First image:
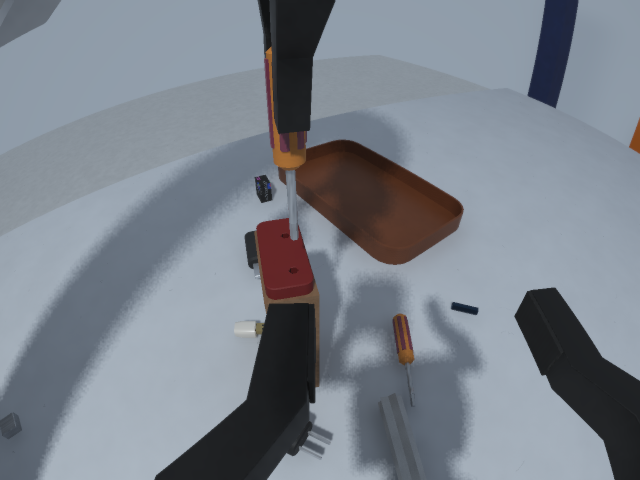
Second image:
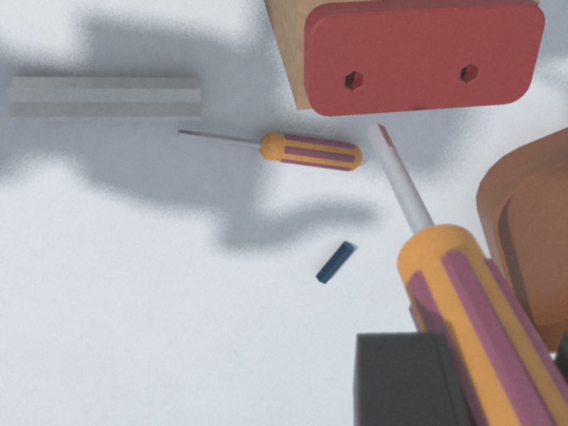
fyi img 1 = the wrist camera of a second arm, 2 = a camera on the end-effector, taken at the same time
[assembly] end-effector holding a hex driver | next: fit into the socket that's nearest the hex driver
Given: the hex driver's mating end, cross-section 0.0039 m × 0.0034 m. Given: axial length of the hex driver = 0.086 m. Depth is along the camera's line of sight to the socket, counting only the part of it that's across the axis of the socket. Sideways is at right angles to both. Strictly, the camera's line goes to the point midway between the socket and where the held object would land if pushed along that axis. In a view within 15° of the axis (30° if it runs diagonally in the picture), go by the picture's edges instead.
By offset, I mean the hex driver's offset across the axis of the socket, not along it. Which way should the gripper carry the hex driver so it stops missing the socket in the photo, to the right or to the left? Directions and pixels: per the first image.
It should carry it to the left.
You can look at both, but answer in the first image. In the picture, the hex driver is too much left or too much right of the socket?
Too much right
